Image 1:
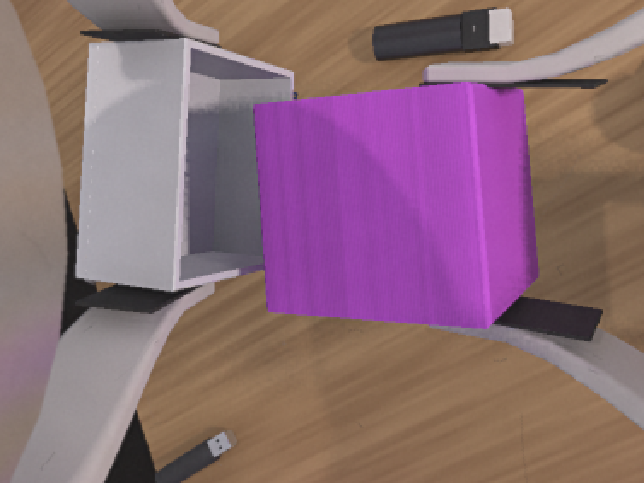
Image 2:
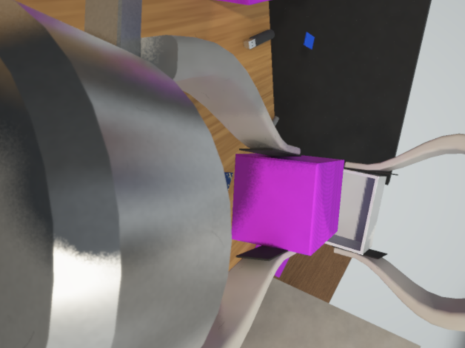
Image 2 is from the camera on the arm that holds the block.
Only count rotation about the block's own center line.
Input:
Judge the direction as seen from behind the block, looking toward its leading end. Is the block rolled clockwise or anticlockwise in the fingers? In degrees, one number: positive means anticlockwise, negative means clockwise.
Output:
-6
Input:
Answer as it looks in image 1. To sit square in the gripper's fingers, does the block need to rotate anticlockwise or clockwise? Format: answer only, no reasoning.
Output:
anticlockwise
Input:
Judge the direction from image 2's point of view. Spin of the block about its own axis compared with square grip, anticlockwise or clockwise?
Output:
clockwise
